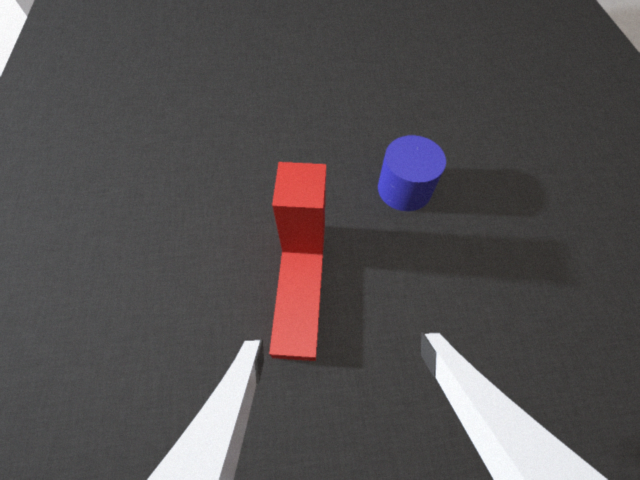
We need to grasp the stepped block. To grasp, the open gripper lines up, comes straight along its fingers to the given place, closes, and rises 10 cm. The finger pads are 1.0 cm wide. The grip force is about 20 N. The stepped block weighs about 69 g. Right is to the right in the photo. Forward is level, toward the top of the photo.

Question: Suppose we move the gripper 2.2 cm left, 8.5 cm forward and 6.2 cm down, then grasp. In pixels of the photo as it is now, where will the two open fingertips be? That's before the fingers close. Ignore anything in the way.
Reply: [252, 236] and [347, 232]

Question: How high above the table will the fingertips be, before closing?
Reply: 1.9 cm

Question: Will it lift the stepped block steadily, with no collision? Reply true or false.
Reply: true

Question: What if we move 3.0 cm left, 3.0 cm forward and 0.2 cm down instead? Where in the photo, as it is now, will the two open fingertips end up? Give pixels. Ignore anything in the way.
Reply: [202, 282] and [344, 276]

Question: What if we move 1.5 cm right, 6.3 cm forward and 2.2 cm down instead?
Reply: [306, 237] and [423, 233]

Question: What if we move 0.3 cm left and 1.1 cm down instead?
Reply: [259, 355] and [407, 349]

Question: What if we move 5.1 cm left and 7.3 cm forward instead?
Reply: [170, 198] and [298, 193]

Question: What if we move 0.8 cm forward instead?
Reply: [264, 331] and [418, 325]

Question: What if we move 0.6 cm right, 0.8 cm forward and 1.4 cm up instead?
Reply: [276, 321] and [443, 315]

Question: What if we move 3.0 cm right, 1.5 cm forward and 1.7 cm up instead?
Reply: [340, 299] and [506, 293]

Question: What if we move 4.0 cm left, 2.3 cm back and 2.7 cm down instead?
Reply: [176, 417] and [321, 411]
